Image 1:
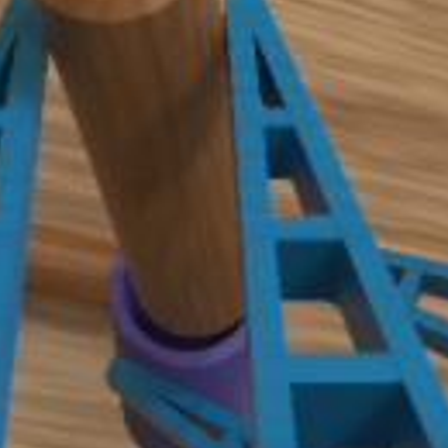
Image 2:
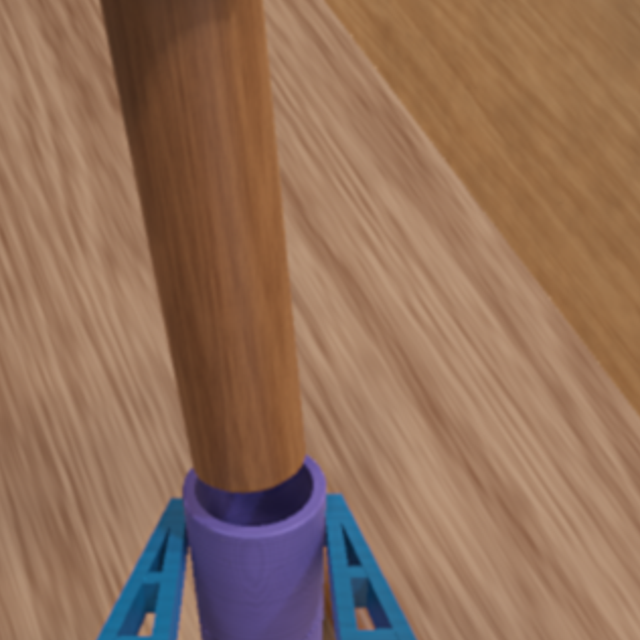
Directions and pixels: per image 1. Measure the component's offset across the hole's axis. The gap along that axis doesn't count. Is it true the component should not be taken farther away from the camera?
No
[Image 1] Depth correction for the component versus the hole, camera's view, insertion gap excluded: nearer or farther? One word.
farther
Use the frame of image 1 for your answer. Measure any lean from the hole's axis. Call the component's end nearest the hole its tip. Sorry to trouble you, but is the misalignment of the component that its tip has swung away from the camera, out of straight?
Yes
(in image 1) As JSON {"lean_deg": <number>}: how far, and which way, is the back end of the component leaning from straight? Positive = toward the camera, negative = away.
{"lean_deg": 2}
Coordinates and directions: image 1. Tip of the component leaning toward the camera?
No
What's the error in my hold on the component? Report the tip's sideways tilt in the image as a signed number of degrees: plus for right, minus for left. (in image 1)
5°
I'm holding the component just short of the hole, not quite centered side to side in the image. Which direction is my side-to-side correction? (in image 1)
Leftward.
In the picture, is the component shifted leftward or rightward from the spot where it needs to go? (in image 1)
It's shifted rightward.
